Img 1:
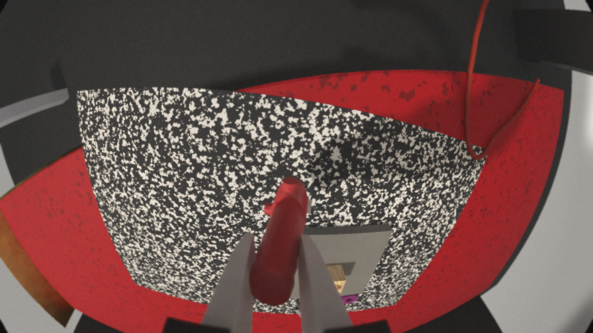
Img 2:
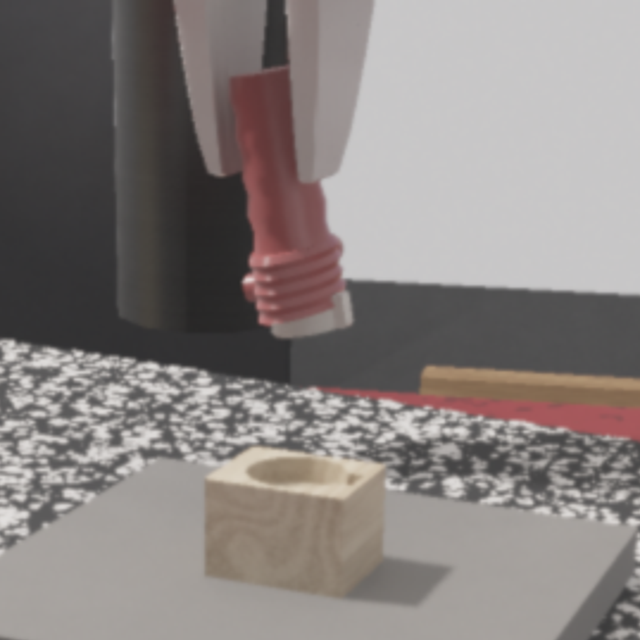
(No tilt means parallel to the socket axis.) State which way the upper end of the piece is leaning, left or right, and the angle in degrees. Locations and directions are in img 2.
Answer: Left, 10 degrees

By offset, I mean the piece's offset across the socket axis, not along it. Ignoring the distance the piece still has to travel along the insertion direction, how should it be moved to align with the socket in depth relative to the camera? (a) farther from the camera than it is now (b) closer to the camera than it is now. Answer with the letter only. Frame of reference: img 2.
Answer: b

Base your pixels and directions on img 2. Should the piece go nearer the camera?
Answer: Yes

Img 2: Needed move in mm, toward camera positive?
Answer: 119.6 mm

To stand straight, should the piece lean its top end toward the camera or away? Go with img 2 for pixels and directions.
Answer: toward

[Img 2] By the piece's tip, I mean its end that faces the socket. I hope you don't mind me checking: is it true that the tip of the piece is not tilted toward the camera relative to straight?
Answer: No

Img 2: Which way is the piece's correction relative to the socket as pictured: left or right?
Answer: Left

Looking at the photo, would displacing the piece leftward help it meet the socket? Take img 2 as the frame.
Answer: Yes

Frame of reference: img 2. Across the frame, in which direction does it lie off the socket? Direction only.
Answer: right
